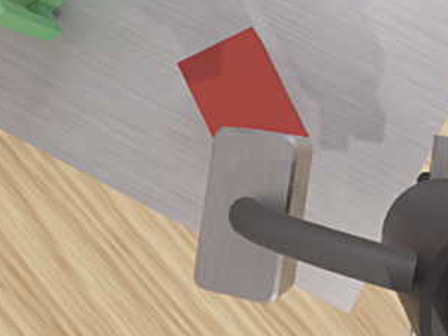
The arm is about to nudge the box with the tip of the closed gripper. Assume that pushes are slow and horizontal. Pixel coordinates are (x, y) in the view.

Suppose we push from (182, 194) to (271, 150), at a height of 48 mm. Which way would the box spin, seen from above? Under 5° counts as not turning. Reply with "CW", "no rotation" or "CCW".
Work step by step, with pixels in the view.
In the view, it goes mostly right.
The center of mass is at (247, 102). Projected to the push's height, it's at (243, 100).
The push's line passes below the center of mass.
Pushing right, below the center of mass, turns it counterclockwise.
Answer: CCW
